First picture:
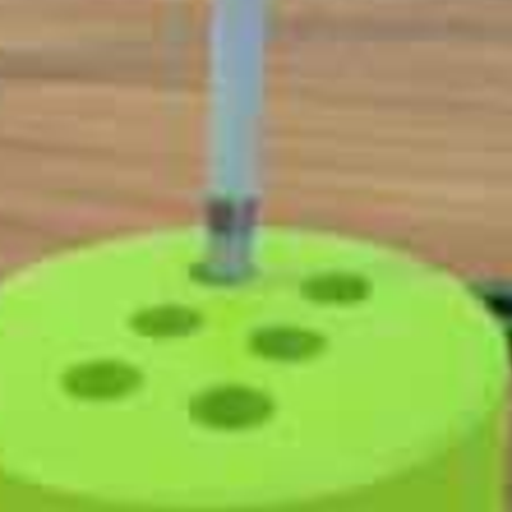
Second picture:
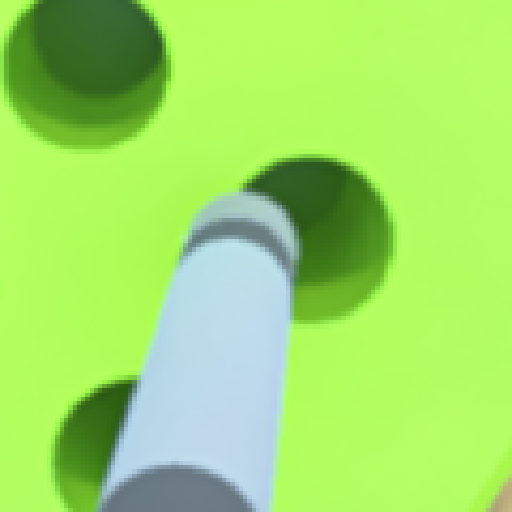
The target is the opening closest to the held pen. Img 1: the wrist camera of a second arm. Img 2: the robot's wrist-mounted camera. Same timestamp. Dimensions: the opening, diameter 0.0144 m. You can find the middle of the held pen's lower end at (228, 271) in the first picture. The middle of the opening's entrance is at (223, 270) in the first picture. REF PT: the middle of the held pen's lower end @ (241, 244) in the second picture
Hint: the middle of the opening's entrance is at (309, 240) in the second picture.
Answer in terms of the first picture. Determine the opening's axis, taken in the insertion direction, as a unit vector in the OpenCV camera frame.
[0.06, 0.94, 0.34]
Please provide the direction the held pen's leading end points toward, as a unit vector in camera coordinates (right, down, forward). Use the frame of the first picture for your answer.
[-0.01, 0.91, 0.42]
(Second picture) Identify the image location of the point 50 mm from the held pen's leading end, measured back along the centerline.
(199, 444)
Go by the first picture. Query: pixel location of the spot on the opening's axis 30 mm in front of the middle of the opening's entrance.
(216, 128)
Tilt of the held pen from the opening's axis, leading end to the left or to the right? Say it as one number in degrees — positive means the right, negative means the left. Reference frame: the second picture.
5
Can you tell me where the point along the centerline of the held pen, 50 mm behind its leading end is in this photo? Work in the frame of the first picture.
(238, 26)
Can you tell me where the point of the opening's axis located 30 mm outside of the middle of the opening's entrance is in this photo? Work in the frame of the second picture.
(339, 317)
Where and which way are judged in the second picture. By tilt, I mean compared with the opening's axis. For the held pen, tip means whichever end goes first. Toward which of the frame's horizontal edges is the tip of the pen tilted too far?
Toward the top edge
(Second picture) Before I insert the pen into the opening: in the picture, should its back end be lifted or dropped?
Lifted
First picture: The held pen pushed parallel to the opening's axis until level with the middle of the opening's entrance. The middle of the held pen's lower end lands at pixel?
(228, 282)
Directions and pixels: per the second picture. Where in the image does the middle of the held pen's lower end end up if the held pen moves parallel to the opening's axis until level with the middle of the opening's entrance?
(240, 239)
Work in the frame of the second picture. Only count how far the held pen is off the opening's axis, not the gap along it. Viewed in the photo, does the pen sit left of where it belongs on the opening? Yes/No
Yes
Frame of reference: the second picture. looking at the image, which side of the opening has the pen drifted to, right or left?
left
